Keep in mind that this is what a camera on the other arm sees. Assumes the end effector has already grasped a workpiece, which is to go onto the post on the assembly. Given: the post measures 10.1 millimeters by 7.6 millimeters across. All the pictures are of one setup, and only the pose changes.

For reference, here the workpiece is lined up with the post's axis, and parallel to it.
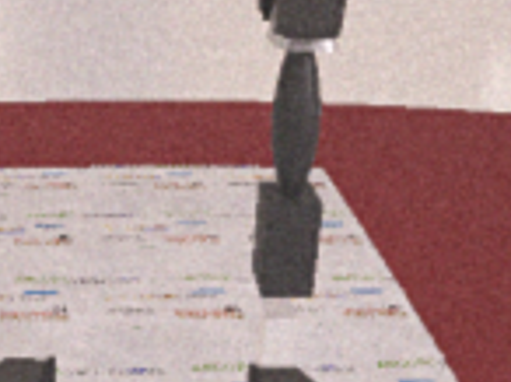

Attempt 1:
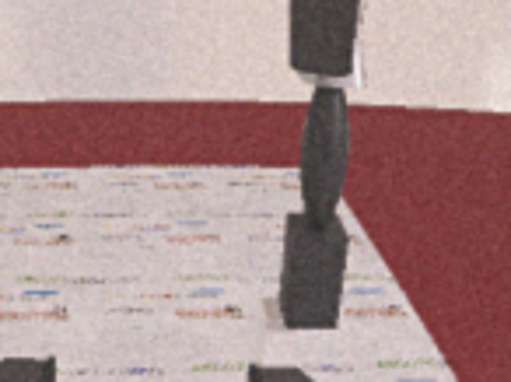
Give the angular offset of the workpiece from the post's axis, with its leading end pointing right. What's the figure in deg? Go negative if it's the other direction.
0
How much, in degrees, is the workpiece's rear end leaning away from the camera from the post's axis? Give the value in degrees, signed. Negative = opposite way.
0
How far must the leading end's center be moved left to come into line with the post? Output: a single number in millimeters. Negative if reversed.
7.2
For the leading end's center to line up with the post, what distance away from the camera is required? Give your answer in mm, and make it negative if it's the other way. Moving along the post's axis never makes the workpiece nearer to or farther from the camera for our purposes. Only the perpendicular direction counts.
1.4
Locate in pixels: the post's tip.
(278, 308)

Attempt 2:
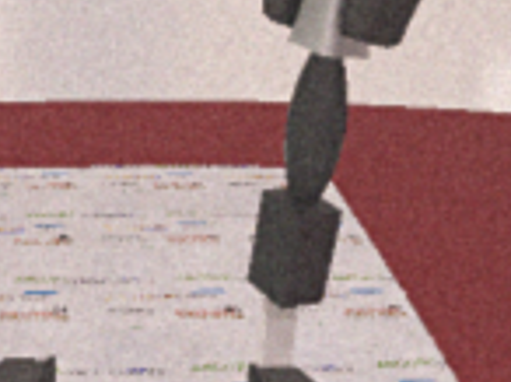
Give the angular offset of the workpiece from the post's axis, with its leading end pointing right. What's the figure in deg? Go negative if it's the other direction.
-5
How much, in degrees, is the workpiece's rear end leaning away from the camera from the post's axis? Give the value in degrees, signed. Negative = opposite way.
2
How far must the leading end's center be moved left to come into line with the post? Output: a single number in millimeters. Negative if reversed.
0.9
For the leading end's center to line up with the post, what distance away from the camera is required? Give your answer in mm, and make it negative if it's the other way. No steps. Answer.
4.7
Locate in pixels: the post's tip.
(278, 308)

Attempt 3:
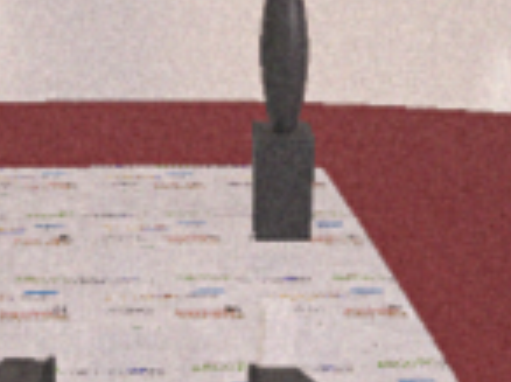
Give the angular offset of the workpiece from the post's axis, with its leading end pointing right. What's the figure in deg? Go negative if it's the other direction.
3
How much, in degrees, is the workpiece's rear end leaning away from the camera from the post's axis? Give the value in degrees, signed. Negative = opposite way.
2
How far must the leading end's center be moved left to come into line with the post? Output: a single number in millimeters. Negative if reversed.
-1.5
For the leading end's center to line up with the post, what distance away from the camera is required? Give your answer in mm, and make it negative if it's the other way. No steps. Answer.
4.4
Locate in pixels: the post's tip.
(278, 308)

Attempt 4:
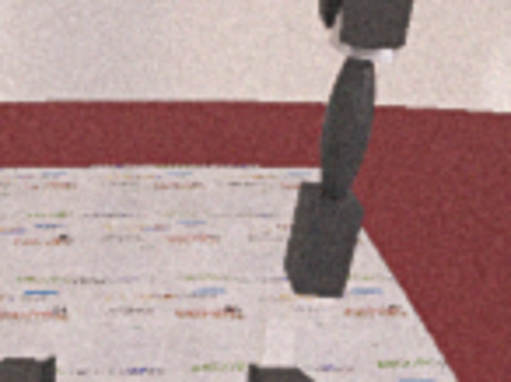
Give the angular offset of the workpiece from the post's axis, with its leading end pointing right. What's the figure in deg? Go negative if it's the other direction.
-6
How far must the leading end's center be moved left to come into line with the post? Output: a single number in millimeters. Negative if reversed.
7.6
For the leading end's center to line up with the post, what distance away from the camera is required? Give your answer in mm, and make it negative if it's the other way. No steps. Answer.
-5.3
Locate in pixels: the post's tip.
(278, 308)

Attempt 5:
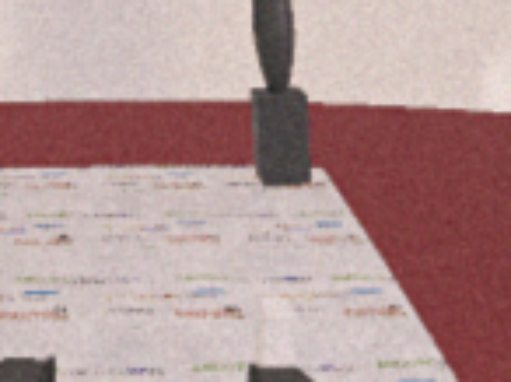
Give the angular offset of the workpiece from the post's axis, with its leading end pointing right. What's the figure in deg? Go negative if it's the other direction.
7
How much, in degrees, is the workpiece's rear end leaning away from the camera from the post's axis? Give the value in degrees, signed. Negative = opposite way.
4
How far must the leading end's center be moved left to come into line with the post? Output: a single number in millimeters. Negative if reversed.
-2.1
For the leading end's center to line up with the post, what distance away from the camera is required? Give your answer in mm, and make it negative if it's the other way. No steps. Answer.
-30.2
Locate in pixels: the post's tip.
(278, 308)

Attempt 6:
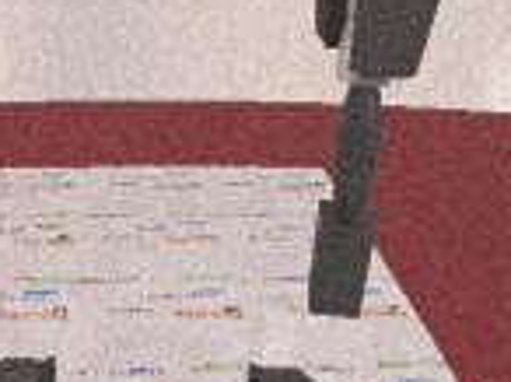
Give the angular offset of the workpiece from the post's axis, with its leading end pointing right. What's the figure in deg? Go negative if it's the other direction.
-2
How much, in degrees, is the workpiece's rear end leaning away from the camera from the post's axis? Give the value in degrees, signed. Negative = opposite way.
-5
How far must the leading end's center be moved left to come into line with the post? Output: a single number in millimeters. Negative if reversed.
13.3
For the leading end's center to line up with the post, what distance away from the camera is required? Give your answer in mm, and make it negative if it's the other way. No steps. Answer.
-4.2
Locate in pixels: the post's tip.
(278, 308)

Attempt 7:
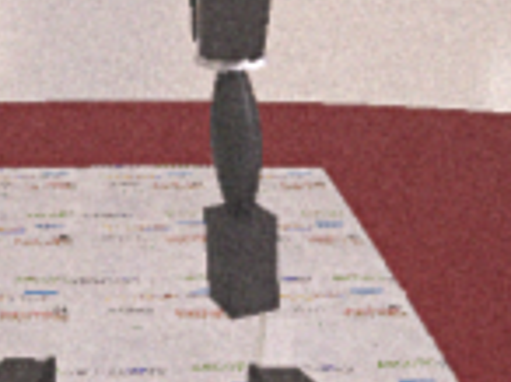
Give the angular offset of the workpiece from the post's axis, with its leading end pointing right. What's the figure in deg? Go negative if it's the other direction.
6
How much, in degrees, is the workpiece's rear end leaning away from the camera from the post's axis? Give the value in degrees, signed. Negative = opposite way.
3
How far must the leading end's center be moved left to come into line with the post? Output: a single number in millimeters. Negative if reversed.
-9.0
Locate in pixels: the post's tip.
(278, 308)
